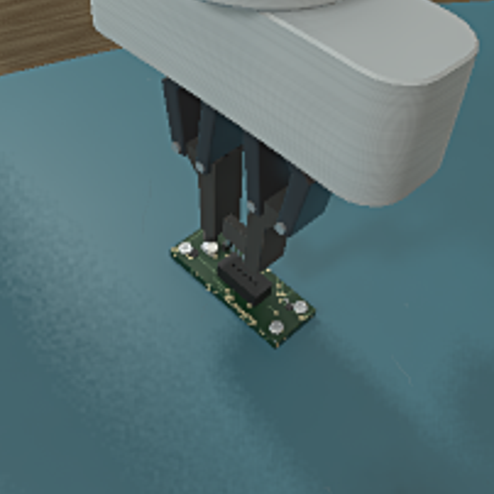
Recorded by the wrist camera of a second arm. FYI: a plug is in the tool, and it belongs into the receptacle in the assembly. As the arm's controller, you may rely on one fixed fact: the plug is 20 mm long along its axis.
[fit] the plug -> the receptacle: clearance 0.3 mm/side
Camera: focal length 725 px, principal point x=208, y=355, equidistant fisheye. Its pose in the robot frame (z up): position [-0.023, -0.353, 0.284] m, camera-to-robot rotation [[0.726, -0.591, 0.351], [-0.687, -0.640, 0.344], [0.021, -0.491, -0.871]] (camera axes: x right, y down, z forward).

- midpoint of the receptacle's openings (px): x=244, y=273
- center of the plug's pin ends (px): x=238, y=254
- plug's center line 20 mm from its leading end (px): x=242, y=228
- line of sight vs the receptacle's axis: 36°
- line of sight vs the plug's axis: 36°
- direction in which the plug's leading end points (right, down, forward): [-0.05, 0.46, 0.89]
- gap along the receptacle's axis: 7.6 mm
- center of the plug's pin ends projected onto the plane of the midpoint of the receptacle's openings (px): x=237, y=264
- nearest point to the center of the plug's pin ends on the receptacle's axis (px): x=245, y=264
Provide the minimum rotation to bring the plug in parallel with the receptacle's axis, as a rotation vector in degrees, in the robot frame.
[-3, 0, 0]
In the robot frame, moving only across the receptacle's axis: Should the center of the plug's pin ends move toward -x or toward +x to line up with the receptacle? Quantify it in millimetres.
-x, 1.2 mm
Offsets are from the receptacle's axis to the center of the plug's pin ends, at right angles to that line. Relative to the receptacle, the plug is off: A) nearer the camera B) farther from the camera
B
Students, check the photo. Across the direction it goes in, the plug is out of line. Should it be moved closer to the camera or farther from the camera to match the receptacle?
Closer
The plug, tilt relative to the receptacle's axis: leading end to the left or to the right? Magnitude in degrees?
left, 2°
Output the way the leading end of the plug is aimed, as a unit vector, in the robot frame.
[0.01, 0.05, -1.00]
